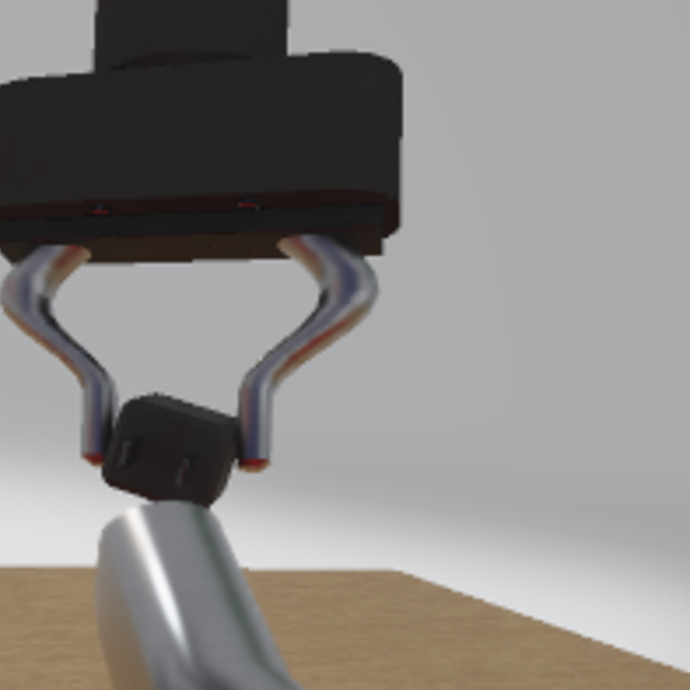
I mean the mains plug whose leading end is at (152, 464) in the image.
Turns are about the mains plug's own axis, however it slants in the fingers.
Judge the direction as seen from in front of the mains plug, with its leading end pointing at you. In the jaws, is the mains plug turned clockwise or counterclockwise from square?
Clockwise
